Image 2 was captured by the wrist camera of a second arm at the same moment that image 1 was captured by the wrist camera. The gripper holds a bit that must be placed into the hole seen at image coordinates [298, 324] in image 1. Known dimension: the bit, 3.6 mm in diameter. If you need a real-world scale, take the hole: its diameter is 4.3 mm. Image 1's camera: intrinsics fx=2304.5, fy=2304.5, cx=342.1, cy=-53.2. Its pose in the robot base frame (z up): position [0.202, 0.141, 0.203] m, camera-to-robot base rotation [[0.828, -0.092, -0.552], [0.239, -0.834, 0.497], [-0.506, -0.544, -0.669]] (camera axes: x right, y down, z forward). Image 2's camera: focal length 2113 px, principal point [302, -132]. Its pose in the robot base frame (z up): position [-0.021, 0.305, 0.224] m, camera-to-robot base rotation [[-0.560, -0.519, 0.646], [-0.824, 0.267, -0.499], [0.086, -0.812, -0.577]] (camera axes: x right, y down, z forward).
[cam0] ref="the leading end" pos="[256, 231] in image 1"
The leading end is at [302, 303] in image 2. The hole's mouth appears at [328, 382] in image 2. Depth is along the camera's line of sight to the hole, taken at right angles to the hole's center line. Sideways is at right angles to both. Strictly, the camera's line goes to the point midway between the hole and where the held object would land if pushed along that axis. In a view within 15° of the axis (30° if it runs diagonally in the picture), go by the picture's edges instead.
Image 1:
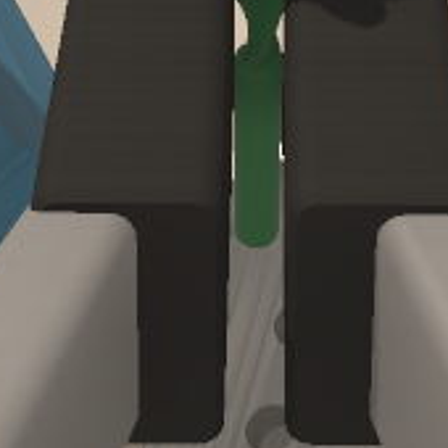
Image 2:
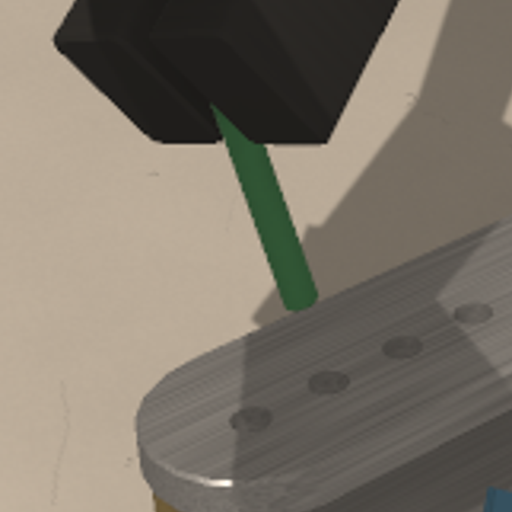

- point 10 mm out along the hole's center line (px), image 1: [269, 273]
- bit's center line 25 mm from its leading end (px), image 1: [258, 55]
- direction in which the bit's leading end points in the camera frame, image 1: [-0.04, 0.61, 0.79]
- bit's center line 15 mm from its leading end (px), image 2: [253, 166]
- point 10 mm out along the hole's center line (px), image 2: [319, 297]
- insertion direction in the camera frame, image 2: [0.09, 0.93, 0.35]
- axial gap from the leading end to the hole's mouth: 11.2 mm
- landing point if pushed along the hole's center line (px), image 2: [312, 401]
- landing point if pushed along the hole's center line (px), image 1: [290, 290]
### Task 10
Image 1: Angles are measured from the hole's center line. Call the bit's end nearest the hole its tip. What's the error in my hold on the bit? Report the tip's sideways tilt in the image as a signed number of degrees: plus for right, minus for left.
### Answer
-15°
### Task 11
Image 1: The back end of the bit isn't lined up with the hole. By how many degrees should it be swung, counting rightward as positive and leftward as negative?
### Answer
-15°
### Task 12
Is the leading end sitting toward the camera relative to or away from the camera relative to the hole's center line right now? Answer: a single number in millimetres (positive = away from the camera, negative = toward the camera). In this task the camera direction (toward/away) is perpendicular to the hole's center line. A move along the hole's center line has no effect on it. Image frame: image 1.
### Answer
3.3
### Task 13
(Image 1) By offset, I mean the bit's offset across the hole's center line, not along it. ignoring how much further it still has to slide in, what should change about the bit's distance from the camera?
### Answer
make it closer
